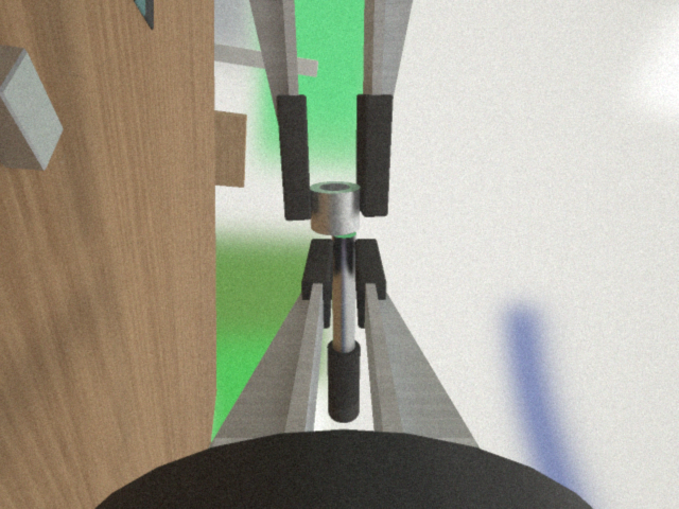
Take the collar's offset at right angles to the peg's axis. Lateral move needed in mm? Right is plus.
3.7 mm

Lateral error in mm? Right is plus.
-3.7 mm

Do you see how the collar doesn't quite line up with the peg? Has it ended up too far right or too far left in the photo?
It's ended up too far left.

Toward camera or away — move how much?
16.5 mm away from the camera.

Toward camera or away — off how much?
16.5 mm toward the camera.

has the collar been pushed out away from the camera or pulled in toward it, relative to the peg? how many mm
pulled in toward the camera, 16.5 mm
